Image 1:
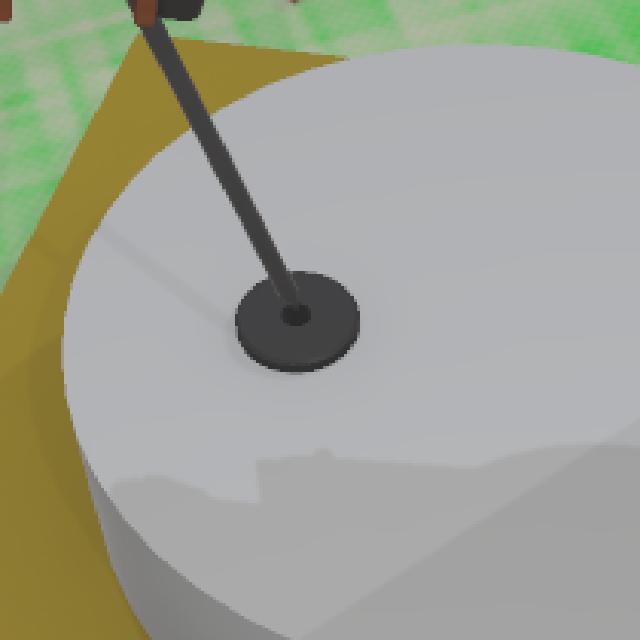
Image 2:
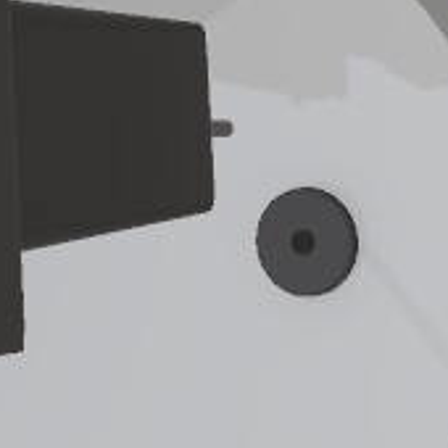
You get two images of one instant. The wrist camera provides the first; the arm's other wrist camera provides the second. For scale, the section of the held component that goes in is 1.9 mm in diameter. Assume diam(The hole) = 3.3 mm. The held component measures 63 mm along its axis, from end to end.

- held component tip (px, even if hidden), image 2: (232, 128)
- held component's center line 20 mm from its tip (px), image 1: (226, 172)
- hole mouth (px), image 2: (302, 242)
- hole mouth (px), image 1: (296, 314)
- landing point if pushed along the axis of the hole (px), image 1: (310, 419)
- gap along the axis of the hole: 1.72 cm
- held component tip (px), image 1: (296, 308)
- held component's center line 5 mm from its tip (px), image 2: (220, 128)
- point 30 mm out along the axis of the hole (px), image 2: (178, 266)
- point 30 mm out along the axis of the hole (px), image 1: (270, 112)
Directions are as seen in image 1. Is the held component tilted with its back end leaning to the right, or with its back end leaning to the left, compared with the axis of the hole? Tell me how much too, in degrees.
13° left
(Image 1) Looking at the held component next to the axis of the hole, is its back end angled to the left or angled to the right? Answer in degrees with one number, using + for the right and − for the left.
-13
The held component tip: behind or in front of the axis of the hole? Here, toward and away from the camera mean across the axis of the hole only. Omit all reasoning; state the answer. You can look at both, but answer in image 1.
in front
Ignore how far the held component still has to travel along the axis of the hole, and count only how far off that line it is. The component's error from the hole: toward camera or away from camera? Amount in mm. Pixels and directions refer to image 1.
Toward camera, 14.2 mm.
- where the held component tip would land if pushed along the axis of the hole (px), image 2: (298, 126)
